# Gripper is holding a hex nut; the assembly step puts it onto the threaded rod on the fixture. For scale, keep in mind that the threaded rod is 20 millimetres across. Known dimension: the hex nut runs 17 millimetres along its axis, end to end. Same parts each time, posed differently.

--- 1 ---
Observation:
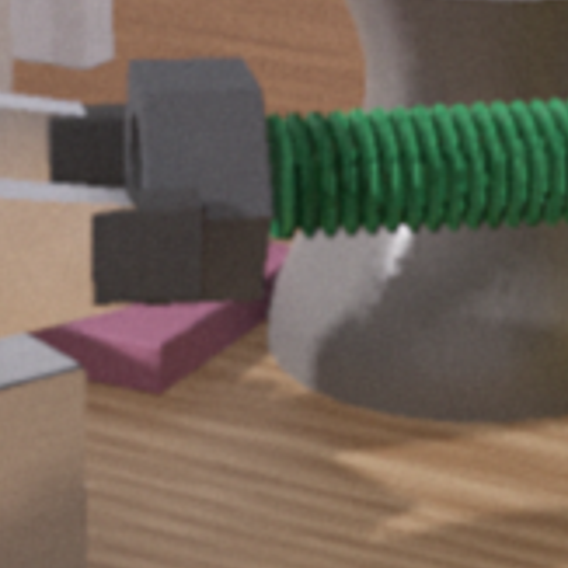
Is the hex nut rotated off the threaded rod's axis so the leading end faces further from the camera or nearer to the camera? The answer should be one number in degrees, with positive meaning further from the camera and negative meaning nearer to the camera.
-2

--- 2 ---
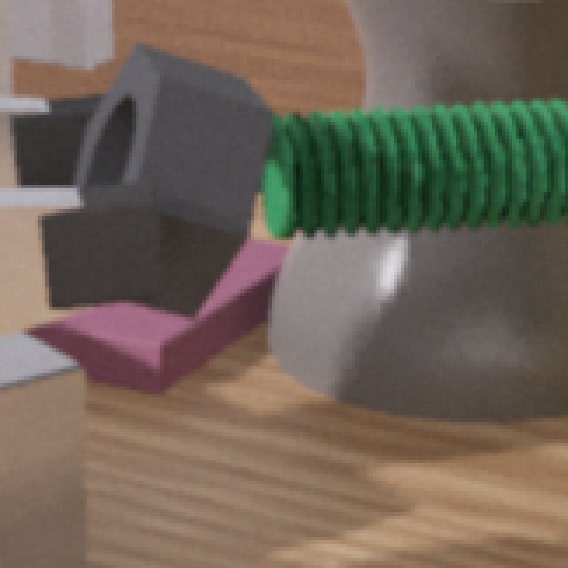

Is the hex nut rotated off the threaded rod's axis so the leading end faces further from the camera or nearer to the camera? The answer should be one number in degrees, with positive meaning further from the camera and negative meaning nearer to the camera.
9

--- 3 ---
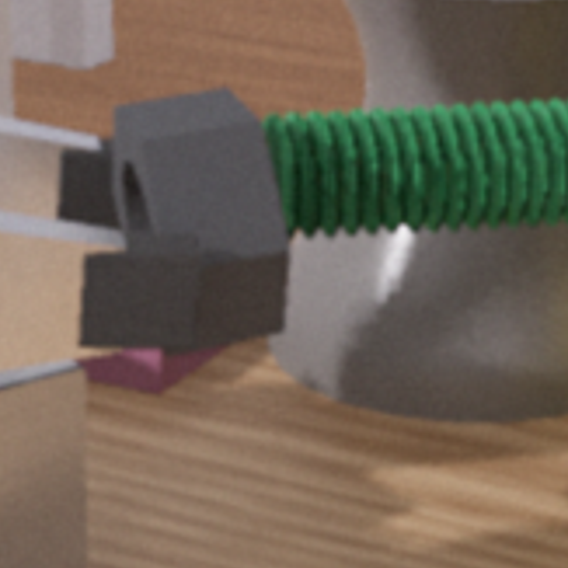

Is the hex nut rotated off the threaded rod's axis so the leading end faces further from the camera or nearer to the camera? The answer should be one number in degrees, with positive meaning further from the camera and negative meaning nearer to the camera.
2

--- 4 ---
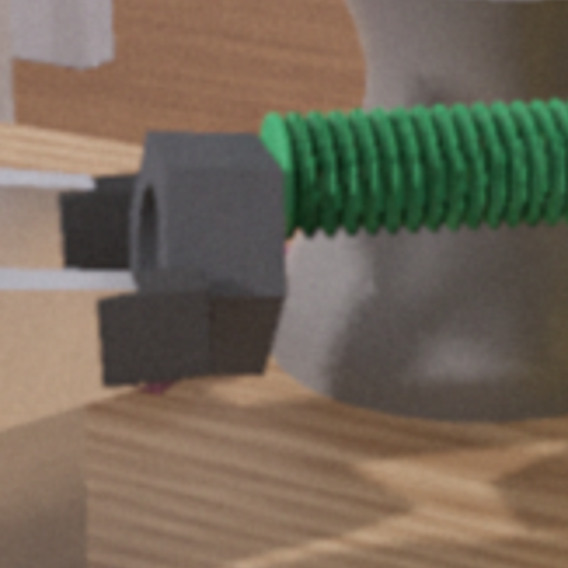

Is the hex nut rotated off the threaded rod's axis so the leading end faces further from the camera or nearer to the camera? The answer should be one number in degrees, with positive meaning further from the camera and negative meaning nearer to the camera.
1

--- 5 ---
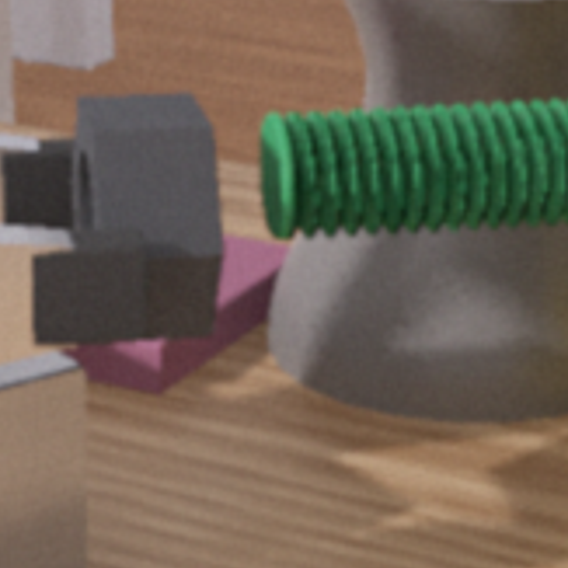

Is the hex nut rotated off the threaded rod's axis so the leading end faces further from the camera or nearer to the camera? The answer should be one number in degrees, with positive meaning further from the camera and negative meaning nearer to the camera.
0

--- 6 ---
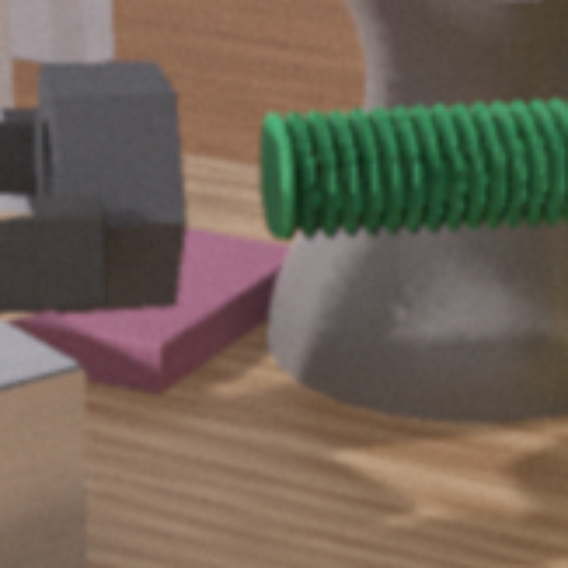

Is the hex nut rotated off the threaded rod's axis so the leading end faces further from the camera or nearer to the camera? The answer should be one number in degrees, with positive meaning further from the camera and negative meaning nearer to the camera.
0

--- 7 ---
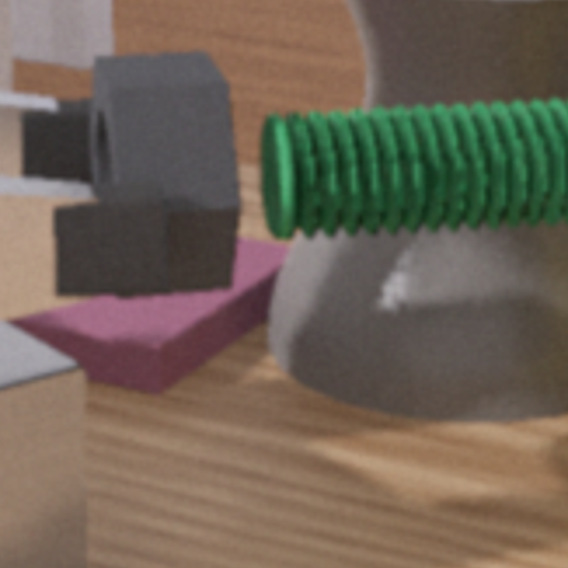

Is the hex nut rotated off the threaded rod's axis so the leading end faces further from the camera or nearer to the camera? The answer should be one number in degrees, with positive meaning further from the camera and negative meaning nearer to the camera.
0
